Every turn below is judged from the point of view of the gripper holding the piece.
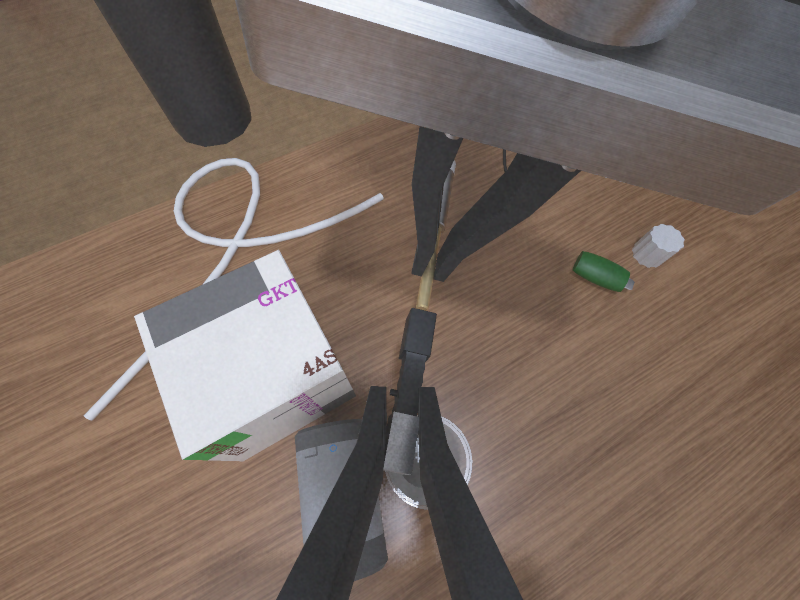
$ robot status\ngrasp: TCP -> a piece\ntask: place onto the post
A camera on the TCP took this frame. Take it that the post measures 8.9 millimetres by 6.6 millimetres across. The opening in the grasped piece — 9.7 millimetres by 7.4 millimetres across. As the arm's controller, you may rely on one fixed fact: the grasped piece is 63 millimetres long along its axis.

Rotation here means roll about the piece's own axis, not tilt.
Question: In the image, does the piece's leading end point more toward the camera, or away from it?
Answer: Away

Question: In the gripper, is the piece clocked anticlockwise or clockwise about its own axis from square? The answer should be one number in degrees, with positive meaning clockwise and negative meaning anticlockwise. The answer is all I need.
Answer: 10

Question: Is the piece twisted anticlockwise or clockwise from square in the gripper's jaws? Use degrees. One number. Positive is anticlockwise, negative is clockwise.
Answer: -10
